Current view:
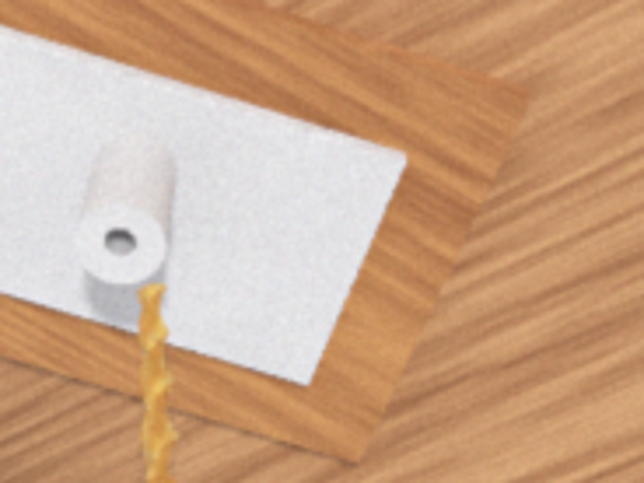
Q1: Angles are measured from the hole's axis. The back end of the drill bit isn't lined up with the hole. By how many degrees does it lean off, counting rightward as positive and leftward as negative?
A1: +6.3°

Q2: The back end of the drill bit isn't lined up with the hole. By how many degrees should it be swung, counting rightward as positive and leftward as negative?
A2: -6.3°

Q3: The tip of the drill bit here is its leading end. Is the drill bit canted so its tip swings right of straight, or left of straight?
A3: Left

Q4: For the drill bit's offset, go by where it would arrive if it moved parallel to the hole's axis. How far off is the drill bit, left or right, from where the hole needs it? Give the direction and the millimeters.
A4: 4.7 mm right

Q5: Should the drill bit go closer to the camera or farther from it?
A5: Farther
